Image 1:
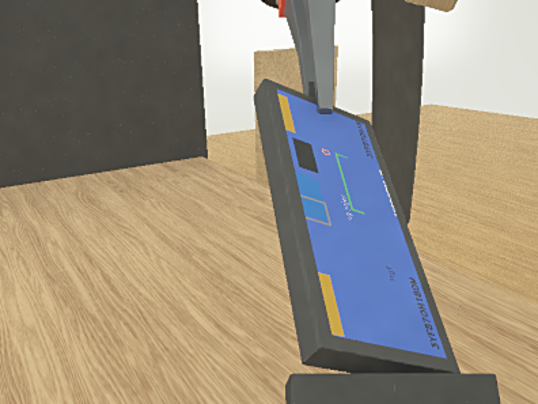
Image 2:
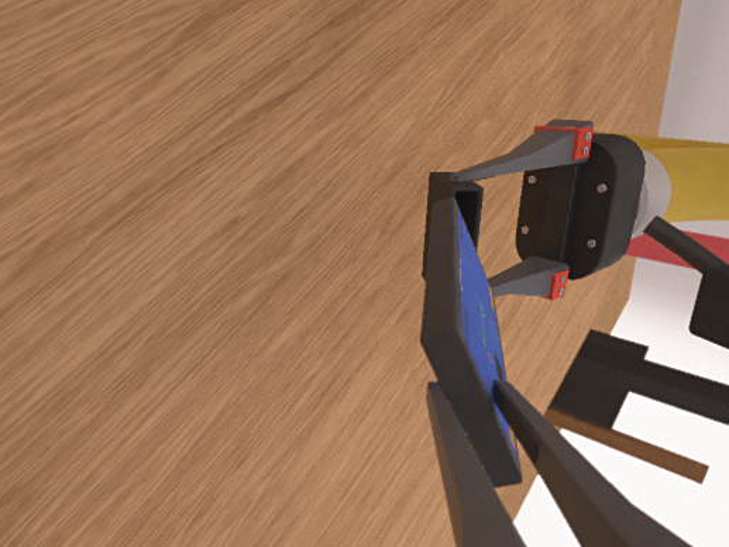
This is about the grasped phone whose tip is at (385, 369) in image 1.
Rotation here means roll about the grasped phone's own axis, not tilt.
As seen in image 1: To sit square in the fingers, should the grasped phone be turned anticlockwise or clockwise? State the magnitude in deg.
Anticlockwise, 27°
